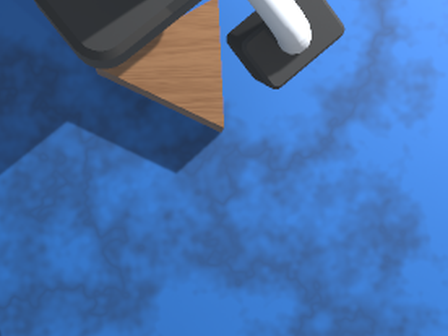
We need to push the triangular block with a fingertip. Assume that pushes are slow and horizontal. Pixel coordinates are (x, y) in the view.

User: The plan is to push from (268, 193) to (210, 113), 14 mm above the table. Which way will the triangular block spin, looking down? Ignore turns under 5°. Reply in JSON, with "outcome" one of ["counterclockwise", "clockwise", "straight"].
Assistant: {"outcome": "straight"}
